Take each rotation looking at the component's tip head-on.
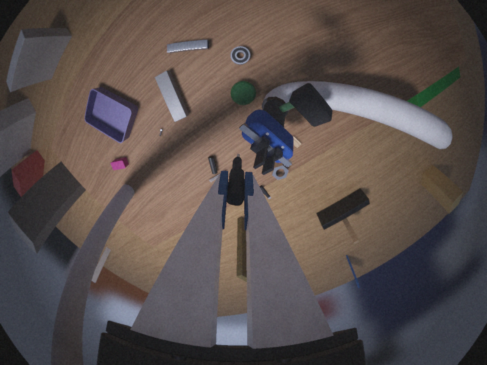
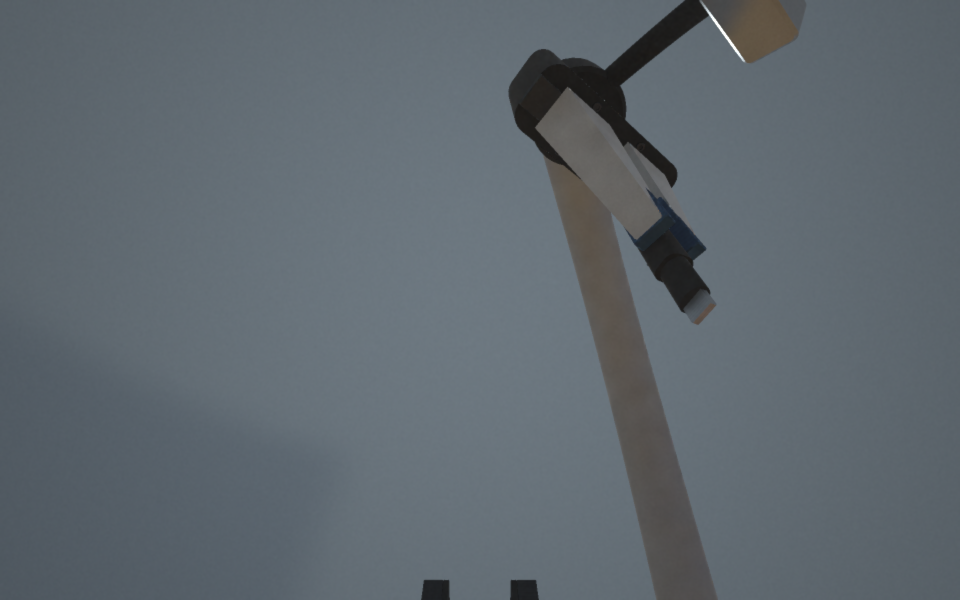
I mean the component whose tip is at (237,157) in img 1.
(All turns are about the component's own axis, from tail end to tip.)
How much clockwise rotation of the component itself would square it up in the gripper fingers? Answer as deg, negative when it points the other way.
+15
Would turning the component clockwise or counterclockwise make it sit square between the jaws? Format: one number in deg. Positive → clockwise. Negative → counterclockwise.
+15
